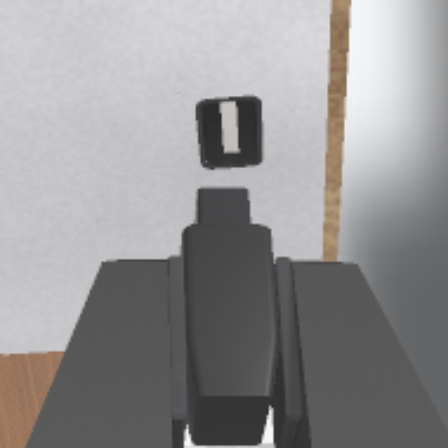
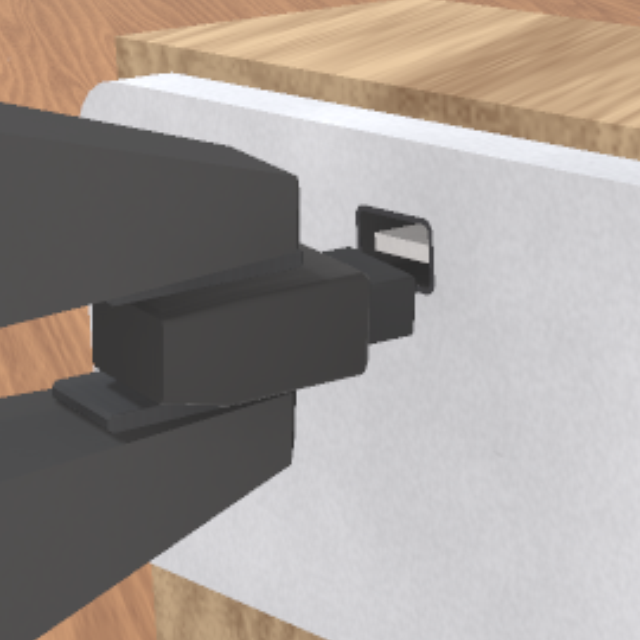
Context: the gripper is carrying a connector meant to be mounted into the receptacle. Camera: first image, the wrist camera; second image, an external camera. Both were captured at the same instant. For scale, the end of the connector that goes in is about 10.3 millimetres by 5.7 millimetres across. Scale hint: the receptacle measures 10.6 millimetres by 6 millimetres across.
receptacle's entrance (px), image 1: [230, 133]
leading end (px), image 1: [219, 214]
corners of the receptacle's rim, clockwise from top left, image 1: [200, 103], [255, 98], [258, 162], [206, 166]
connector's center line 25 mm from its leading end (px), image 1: [229, 407]
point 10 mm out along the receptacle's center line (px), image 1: [234, 204]
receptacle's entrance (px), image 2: [394, 249]
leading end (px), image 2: [381, 290]
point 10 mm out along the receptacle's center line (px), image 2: [306, 267]
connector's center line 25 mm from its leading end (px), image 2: [144, 340]
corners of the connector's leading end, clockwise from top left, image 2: [348, 244], [417, 276], [415, 336], [346, 303]
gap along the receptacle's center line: 6.4 mm
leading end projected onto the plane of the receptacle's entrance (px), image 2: [437, 278]
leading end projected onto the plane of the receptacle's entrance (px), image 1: [217, 170]
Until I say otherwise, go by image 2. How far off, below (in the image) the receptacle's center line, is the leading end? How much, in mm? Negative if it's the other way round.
+3.4
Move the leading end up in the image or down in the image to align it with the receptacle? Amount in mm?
up, 3.4 mm
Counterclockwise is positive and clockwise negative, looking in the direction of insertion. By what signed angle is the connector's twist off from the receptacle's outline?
-7°
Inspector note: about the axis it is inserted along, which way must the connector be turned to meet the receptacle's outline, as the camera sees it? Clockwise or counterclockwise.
counterclockwise
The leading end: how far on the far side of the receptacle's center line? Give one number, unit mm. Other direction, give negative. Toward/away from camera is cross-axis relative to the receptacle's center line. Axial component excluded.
-5.6
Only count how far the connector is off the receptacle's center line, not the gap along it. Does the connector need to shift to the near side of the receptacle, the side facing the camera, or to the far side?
far
